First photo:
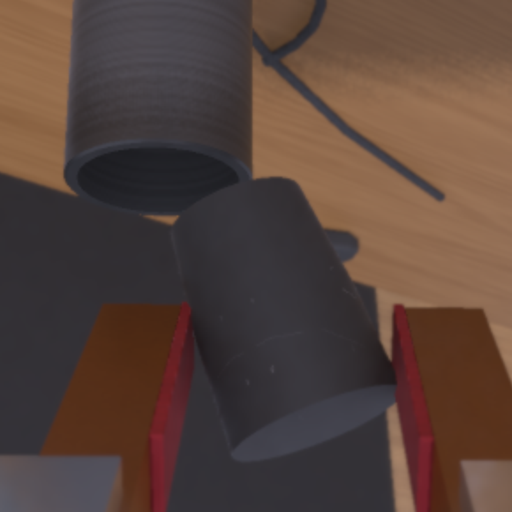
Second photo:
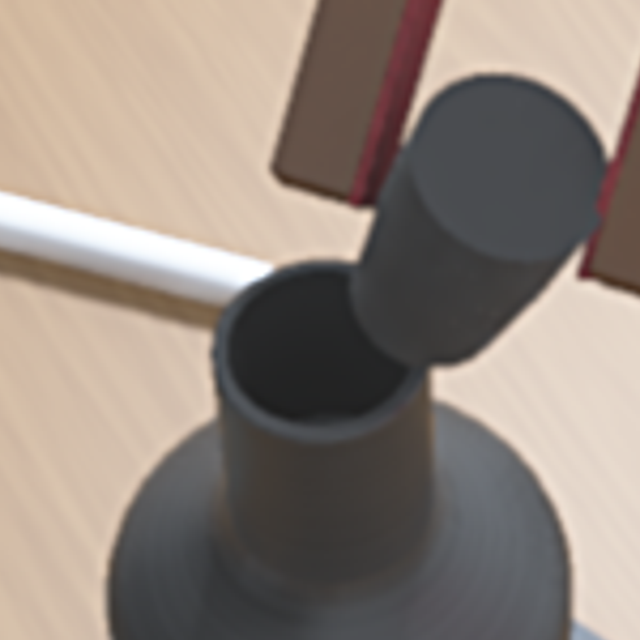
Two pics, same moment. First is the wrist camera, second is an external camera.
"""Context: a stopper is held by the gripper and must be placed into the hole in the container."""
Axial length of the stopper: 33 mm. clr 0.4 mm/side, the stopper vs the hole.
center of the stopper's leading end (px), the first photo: (236, 212)
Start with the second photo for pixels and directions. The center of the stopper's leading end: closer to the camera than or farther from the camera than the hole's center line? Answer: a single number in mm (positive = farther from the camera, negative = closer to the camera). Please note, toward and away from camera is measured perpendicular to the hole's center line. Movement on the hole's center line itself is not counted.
0.7
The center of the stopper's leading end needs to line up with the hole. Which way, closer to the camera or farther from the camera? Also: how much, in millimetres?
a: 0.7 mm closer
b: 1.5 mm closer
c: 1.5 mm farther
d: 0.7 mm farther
a
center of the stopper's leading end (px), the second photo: (426, 298)
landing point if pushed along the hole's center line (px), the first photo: (236, 162)
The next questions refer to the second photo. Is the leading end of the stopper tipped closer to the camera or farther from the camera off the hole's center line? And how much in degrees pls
farther, 8.7°
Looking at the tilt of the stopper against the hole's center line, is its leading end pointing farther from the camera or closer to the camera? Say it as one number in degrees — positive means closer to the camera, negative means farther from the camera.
-8.7
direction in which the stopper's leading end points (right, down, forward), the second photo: [-0.22, 0.29, 0.93]
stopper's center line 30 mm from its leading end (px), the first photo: (311, 405)
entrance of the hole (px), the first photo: (158, 181)
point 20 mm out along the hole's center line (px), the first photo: (155, 309)
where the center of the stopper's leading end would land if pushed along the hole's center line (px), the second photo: (427, 335)
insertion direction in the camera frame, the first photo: [-0.01, -0.94, 0.35]
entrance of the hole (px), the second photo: (320, 346)
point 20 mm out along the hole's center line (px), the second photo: (313, 249)
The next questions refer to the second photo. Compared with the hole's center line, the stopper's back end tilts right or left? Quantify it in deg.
right, 17.9°
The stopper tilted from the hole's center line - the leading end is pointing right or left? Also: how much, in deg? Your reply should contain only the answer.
left, 17.9°
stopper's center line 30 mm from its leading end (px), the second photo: (504, 177)
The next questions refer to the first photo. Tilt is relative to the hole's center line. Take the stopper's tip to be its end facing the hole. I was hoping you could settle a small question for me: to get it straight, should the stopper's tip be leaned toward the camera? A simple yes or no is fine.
Yes
